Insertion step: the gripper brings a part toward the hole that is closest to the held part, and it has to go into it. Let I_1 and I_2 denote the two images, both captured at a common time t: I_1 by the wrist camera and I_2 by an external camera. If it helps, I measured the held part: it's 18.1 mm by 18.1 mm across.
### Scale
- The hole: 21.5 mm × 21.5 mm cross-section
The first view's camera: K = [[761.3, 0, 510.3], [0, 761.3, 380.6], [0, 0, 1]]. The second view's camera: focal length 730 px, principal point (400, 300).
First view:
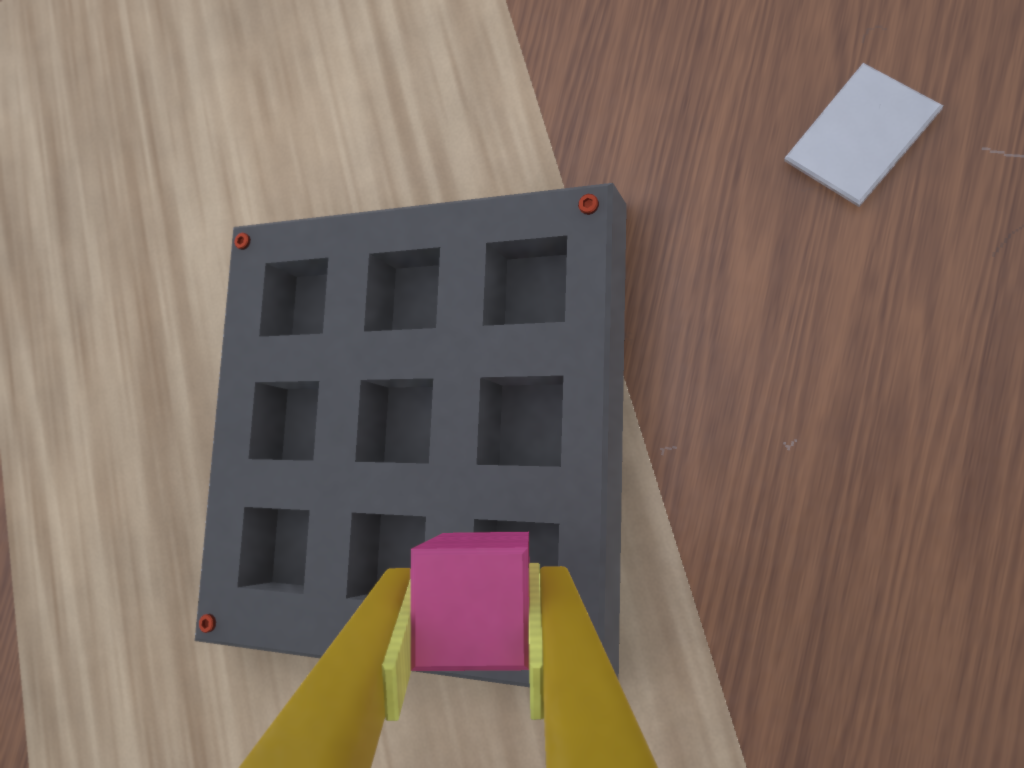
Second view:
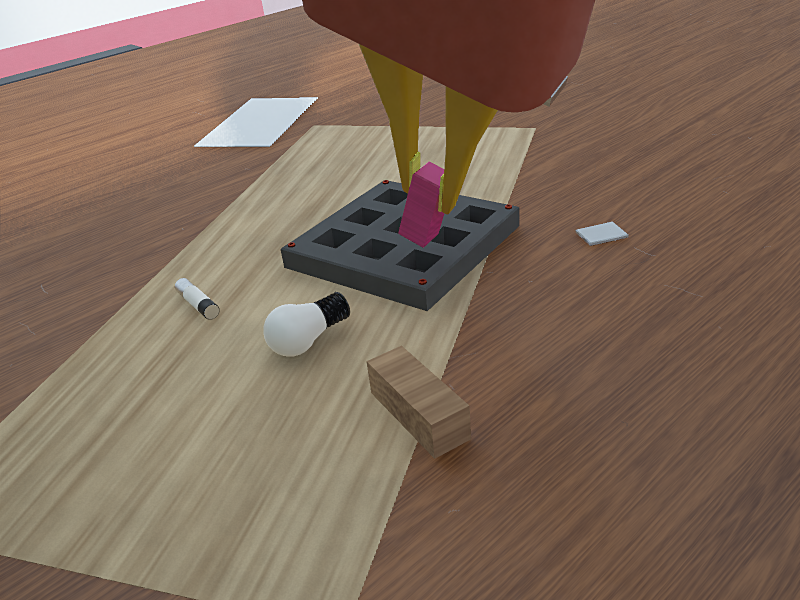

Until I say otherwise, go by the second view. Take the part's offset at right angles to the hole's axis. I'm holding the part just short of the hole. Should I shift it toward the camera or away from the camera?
I should shift it away from the camera.

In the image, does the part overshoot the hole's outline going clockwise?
No.

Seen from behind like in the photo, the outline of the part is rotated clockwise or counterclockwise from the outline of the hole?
counterclockwise

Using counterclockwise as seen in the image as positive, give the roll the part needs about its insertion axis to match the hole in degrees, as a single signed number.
-3

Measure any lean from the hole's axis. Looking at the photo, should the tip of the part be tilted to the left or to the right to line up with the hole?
To the right.

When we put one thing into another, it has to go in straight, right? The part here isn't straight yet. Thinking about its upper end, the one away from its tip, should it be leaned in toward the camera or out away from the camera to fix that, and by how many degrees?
Out away from the camera, 12 degrees.

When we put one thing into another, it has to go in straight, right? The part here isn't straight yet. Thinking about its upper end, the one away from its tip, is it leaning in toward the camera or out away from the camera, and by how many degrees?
In toward the camera, 12 degrees.

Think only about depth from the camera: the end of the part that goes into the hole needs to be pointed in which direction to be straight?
Toward the camera

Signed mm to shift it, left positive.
0.7 mm
